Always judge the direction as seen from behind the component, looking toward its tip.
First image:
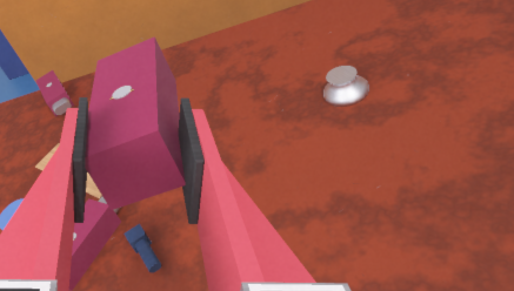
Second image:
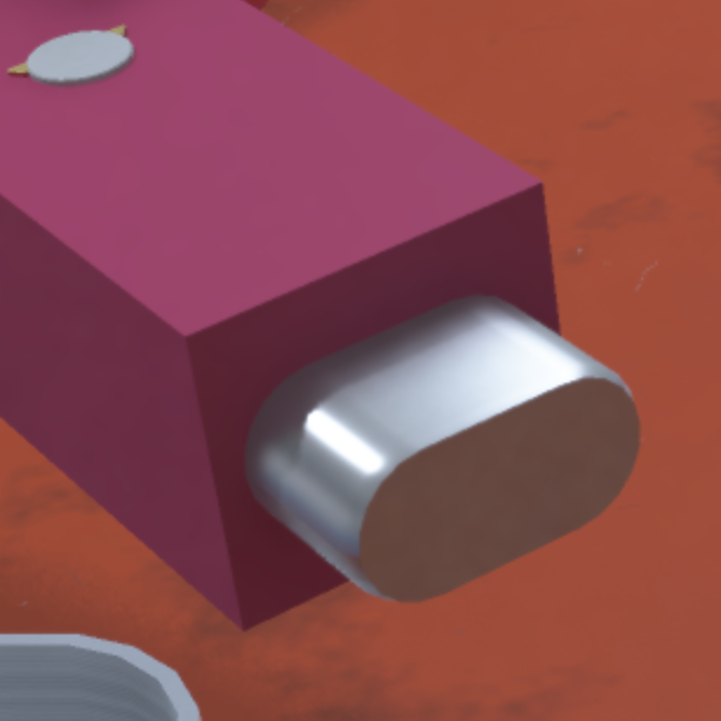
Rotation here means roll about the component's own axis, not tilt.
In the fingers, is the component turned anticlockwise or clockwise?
anticlockwise
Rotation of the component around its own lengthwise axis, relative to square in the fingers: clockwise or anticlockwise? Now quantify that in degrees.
anticlockwise, 26°
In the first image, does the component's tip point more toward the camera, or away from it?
away
